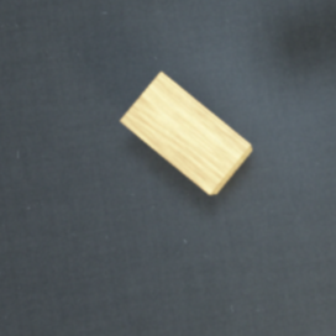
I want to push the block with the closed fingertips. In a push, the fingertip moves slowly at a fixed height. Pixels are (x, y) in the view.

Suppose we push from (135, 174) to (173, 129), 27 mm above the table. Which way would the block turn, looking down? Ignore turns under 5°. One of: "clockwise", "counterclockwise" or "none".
clockwise
